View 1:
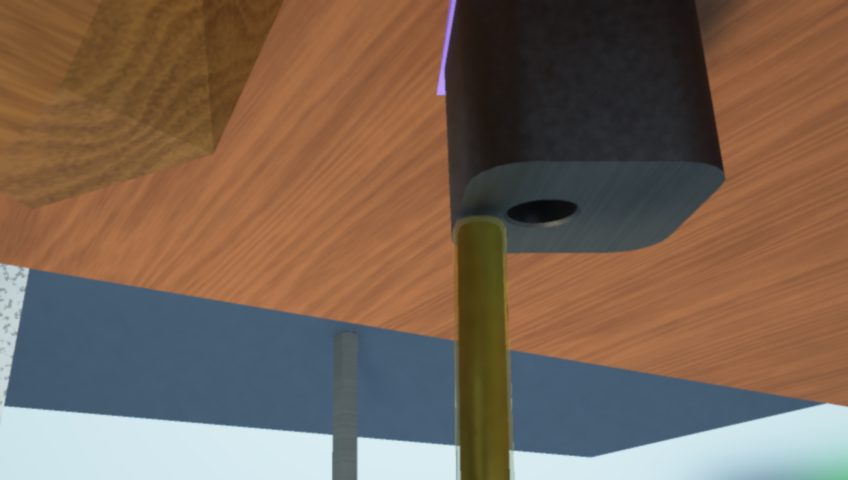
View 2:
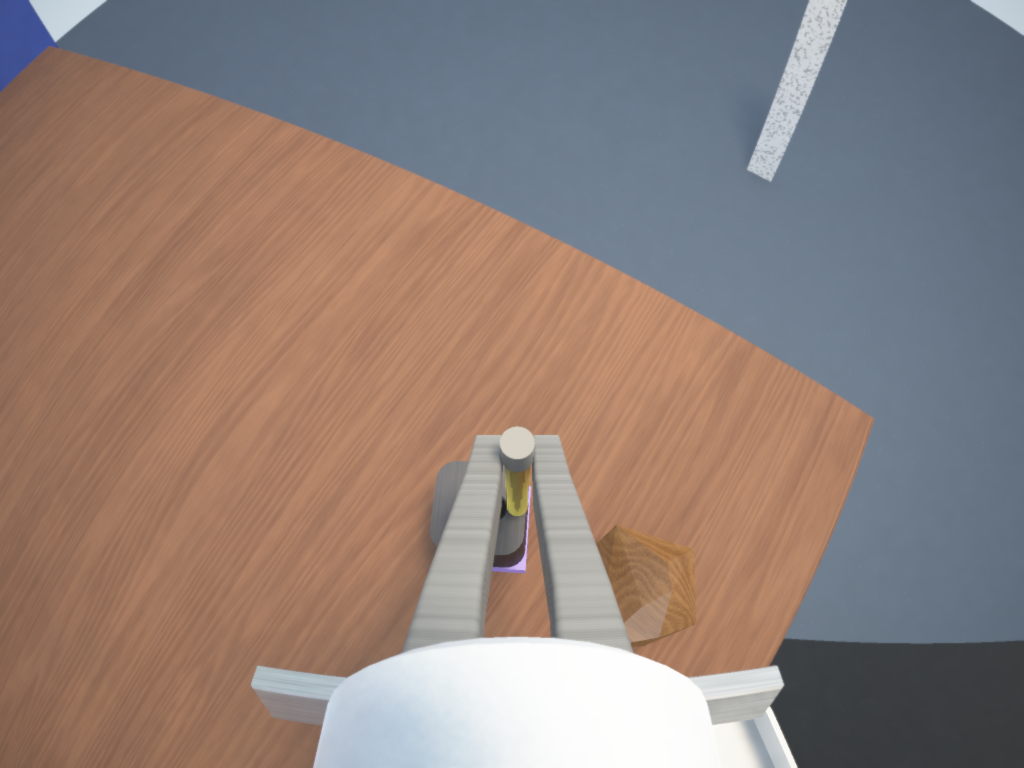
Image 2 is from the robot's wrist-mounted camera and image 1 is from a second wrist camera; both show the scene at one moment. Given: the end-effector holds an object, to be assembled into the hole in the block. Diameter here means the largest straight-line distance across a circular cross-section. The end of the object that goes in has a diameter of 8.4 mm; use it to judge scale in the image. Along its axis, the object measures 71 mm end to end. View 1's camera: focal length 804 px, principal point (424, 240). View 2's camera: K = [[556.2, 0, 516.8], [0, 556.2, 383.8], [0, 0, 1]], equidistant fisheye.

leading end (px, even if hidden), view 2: (517, 506)
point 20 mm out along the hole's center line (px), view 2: (488, 493)
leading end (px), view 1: (479, 224)
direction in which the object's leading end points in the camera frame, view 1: [0.00, -0.94, 0.34]
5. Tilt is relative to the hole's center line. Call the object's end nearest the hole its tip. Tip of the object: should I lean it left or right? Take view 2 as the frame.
Right.
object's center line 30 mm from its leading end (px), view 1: (483, 414)
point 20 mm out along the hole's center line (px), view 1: (552, 336)
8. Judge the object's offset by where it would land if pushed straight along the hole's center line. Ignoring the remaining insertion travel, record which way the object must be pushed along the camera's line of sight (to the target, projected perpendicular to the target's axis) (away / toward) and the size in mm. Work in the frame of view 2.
Away, 2.2 mm
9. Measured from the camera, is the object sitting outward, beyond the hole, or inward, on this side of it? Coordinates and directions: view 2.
Inward
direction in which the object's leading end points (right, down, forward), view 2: [0.00, 0.46, 0.89]
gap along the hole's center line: 1.5 mm
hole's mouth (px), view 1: (542, 214)
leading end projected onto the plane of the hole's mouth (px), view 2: (517, 507)
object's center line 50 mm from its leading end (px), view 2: (517, 466)
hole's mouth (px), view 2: (492, 507)
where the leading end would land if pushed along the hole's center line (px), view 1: (479, 215)
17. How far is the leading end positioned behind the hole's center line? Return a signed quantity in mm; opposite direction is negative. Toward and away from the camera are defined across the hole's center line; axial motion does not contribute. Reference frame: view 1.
-1.5
